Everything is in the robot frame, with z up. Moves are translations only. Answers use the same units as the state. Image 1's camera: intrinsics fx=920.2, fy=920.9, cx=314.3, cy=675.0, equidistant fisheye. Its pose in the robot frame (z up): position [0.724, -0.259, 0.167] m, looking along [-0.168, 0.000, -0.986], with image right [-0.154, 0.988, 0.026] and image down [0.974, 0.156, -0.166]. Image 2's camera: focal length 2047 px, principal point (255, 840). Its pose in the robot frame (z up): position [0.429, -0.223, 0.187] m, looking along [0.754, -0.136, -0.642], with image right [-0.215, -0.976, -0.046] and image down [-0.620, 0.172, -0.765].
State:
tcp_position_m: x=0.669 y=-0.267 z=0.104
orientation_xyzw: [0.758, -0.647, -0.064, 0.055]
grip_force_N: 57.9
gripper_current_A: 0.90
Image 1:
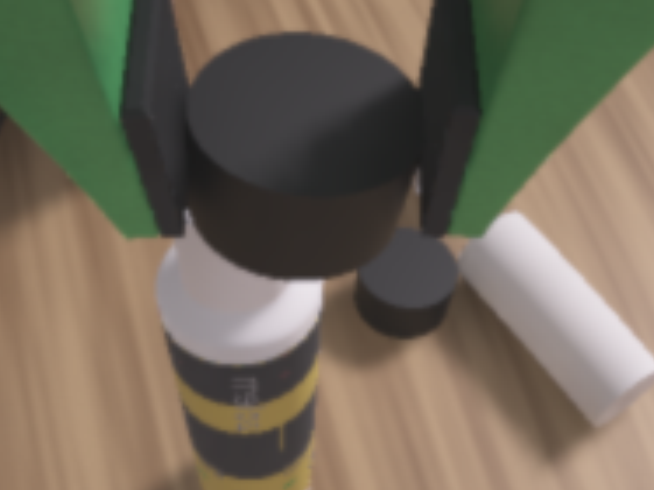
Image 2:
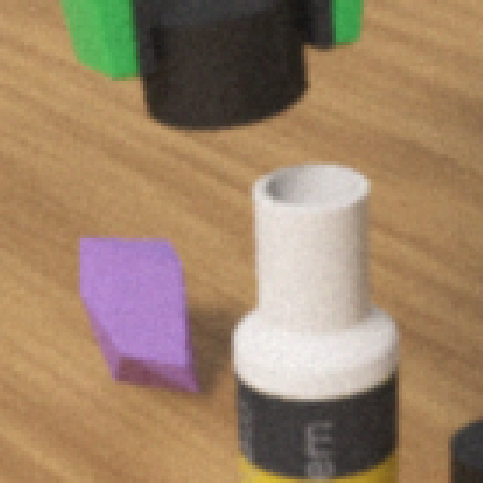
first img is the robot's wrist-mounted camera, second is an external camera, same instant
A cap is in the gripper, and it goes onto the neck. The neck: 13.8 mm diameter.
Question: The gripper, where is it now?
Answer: x=0.669 y=-0.267 z=0.104
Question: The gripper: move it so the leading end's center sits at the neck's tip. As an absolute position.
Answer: x=0.661 y=-0.275 z=0.095
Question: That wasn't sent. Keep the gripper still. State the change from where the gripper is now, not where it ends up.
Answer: x=0.000 y=0.000 z=0.000
